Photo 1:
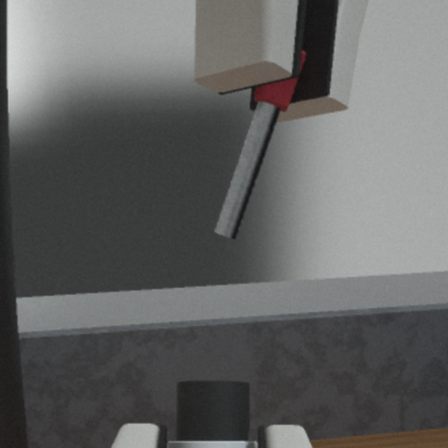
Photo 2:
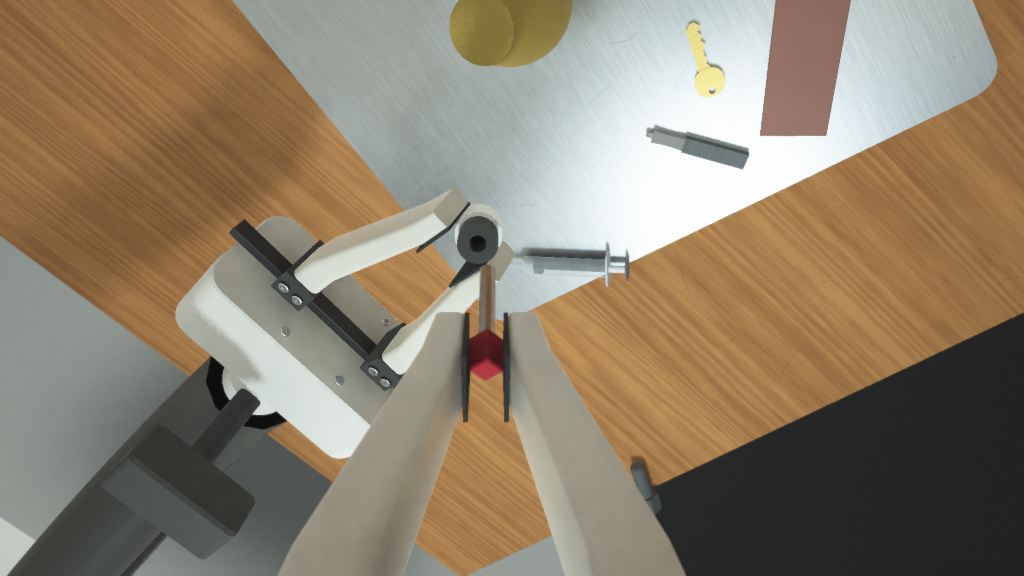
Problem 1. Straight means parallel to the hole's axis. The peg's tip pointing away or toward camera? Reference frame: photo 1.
away
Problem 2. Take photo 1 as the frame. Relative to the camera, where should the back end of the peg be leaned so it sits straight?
Away from the camera
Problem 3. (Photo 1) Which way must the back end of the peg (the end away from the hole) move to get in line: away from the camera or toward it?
Away from the camera
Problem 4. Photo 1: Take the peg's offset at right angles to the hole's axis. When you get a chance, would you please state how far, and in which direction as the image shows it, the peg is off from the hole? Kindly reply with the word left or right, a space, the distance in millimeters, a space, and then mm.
right 2.2 mm
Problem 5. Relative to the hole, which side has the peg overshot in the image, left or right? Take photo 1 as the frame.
Right
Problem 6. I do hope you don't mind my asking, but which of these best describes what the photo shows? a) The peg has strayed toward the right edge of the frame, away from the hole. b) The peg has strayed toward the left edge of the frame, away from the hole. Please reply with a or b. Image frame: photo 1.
a
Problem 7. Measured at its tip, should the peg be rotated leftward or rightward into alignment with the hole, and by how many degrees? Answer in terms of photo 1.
Rightward, 19°
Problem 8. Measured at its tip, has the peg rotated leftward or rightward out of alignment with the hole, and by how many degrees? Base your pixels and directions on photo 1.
Leftward, 19°
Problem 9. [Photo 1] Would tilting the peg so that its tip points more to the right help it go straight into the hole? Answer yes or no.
yes
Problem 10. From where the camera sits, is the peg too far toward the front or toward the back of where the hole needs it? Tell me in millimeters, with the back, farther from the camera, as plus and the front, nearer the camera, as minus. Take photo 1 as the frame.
+2.9 mm
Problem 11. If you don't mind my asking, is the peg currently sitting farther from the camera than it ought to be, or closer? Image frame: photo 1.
farther
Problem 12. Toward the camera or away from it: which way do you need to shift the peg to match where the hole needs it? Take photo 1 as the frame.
Toward
